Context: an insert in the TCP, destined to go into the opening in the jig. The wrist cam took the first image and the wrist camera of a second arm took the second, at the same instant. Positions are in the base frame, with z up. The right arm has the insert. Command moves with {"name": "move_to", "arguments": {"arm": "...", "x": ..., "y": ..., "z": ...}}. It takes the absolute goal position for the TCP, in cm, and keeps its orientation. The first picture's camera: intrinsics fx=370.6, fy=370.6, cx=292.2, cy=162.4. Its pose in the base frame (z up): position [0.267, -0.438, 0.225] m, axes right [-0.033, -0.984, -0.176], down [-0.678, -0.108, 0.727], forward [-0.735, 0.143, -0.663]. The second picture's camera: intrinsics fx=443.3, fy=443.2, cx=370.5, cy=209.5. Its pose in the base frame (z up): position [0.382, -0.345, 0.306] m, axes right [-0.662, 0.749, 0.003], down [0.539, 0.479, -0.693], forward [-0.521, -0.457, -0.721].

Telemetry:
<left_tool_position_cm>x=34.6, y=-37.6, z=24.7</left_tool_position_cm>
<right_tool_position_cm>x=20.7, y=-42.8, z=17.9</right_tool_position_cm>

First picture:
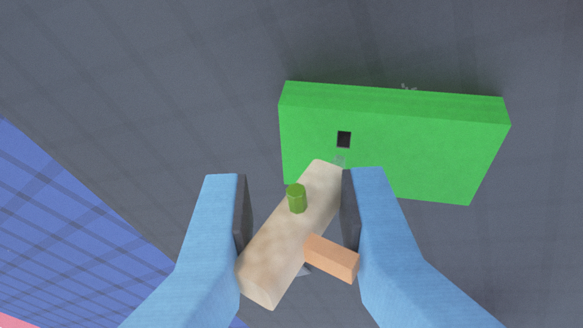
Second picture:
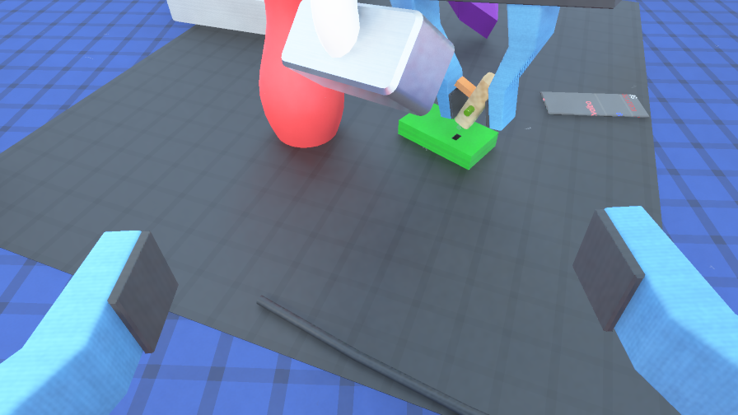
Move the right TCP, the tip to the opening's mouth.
{"name": "move_to", "arguments": {"arm": "right", "x": 20.9, "y": -42.8, "z": 17.3}}
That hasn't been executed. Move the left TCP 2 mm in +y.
{"name": "move_to", "arguments": {"arm": "left", "x": 34.6, "y": -37.4, "z": 24.7}}
